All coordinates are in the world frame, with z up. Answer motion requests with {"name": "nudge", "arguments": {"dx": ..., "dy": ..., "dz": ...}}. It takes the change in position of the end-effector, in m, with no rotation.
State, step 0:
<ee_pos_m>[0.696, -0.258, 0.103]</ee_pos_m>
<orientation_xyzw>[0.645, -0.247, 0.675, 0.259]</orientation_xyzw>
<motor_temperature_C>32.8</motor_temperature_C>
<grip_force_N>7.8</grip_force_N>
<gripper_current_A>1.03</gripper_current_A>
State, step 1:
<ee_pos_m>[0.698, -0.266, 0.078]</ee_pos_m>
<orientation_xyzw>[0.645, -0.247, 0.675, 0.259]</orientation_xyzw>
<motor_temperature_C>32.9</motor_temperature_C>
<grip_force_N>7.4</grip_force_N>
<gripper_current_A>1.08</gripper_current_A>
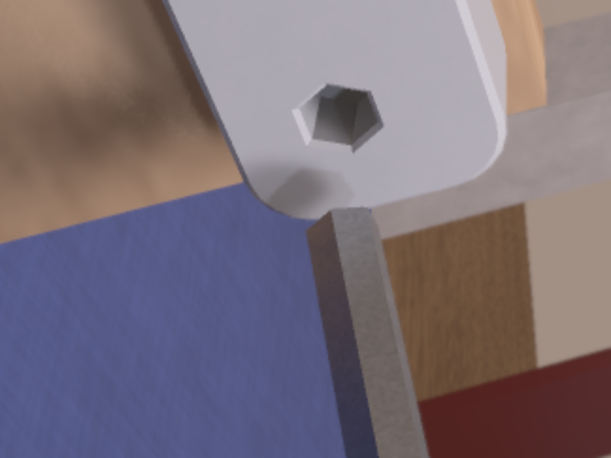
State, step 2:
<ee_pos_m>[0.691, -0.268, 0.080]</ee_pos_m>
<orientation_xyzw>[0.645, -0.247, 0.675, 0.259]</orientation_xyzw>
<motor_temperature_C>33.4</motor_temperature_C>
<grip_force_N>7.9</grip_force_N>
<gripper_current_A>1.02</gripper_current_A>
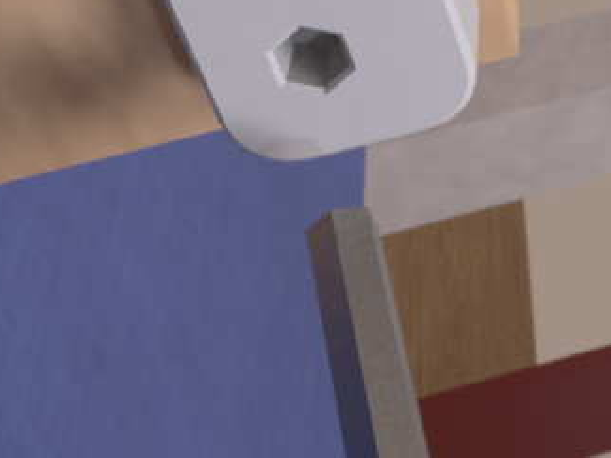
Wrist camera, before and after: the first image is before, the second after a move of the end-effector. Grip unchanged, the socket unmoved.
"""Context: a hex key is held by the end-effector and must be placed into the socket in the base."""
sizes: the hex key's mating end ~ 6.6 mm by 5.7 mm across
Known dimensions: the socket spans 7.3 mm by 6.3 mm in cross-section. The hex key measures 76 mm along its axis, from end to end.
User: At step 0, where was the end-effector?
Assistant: [0.696, -0.258, 0.103]
